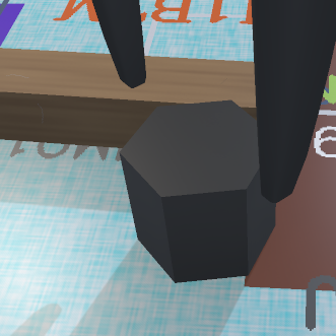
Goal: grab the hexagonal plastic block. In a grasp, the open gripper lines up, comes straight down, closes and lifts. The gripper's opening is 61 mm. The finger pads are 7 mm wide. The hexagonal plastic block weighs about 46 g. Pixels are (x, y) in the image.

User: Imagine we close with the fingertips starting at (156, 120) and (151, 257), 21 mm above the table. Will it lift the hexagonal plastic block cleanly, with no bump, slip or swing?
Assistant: No.
